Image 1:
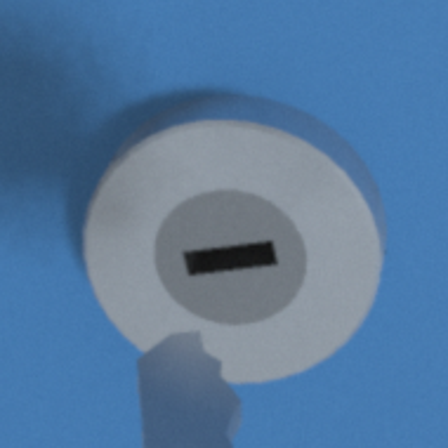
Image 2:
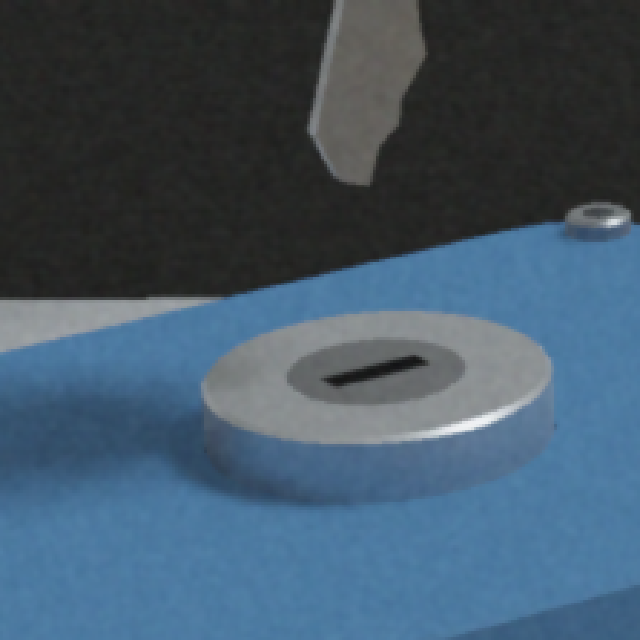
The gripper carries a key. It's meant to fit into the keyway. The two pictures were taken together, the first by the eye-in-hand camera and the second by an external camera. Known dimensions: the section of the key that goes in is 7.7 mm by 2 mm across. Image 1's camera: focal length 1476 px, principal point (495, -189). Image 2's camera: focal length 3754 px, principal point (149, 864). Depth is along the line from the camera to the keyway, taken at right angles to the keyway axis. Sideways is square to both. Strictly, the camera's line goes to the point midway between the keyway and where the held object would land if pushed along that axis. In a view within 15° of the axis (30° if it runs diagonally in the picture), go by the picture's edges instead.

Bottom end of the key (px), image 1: (185, 343)
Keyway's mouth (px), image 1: (230, 258)
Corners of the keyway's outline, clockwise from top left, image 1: (182, 251), (272, 240), (278, 264), (188, 275)
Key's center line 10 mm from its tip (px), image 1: (196, 417)
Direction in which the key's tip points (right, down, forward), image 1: [-0.27, -0.20, 0.94]
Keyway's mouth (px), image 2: (375, 371)
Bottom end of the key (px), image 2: (351, 180)
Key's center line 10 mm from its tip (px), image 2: (380, 46)
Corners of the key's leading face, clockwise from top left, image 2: (333, 175), (362, 180), (369, 185), (340, 181)
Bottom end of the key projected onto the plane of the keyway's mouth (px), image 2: (362, 365)
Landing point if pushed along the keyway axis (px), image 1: (223, 241)

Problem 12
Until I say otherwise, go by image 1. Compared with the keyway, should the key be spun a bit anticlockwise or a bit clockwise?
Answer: anticlockwise

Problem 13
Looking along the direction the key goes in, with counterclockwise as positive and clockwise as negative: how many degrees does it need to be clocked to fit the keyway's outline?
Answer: 11°

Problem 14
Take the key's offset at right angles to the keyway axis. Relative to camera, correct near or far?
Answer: Far

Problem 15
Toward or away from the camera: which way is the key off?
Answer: Toward the camera

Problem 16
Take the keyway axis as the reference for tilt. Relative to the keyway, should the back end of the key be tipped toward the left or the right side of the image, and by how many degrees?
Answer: Toward the left side, 15 degrees

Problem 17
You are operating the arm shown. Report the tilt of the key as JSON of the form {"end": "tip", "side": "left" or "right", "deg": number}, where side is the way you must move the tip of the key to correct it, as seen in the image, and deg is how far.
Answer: {"end": "tip", "side": "right", "deg": 15}

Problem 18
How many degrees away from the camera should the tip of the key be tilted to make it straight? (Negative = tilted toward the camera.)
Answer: -10°

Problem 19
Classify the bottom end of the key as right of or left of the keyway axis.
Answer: Left

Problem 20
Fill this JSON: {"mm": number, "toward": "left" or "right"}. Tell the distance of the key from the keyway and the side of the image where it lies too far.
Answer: {"mm": 1.1, "toward": "left"}

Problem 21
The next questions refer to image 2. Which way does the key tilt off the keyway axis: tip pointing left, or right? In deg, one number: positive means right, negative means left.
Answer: -15

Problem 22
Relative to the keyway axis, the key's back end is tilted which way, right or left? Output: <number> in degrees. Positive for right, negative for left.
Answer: +15
